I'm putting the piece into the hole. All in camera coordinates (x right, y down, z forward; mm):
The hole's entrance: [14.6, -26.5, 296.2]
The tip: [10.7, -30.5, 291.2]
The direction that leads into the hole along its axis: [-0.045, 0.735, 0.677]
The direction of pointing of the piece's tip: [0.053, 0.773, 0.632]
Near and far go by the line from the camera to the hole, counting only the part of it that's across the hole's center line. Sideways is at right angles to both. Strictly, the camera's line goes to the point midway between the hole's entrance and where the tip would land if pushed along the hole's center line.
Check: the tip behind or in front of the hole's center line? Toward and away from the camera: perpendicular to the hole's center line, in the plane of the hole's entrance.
in front

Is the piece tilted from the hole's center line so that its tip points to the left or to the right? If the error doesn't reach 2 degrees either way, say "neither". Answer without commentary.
right

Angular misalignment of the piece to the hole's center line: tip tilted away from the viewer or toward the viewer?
toward

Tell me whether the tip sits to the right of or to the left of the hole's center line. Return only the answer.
left
